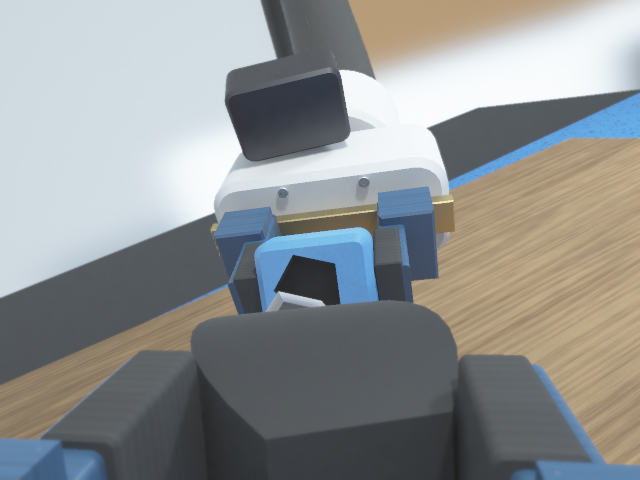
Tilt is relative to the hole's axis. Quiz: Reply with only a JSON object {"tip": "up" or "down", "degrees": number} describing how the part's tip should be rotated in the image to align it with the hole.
{"tip": "up", "degrees": 3}
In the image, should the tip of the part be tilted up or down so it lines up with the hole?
up
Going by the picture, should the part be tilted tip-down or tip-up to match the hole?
tip-up
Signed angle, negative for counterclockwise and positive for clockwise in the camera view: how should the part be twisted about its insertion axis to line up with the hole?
-5°
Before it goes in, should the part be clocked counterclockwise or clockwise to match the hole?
counterclockwise
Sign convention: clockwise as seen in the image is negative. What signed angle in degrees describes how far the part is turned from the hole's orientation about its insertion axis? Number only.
-5
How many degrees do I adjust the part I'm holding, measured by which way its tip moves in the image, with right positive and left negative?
20°
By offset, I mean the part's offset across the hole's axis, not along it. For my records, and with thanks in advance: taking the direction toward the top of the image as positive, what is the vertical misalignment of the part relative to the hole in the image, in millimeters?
-3 mm
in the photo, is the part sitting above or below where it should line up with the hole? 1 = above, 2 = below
2
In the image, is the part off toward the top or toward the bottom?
Bottom
